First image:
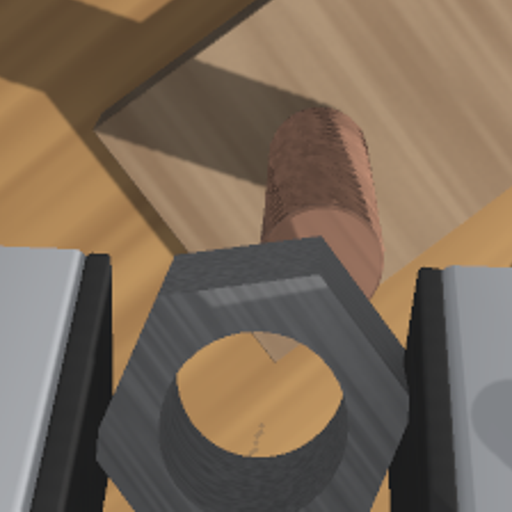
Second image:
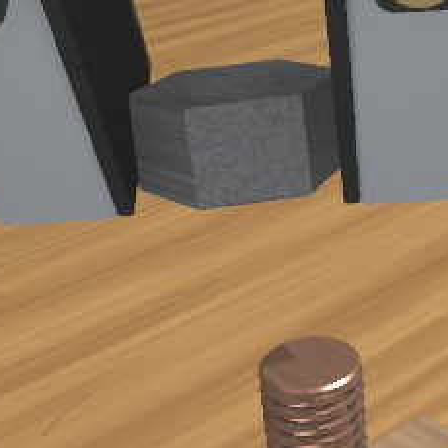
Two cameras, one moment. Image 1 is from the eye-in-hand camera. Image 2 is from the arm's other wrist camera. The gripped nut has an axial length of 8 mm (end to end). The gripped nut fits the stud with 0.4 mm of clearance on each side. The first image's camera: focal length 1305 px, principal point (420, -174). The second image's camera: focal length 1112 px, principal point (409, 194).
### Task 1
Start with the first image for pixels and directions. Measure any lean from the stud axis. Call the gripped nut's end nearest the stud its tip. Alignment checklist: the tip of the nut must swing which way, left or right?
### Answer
left
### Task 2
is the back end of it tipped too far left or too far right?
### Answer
left
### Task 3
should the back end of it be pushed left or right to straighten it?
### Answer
right
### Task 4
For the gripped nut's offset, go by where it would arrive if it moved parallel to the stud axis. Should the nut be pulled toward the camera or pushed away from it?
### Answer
pushed
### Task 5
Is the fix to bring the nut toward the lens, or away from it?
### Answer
Away from the lens, 1.0 mm.
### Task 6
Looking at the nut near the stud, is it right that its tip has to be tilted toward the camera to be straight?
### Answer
Yes
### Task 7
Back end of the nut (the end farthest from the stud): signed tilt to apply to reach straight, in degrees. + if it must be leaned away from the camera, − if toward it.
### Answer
6°
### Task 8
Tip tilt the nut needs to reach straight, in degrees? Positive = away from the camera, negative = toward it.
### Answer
-6°
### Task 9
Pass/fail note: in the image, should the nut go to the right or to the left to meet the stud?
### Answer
To the right
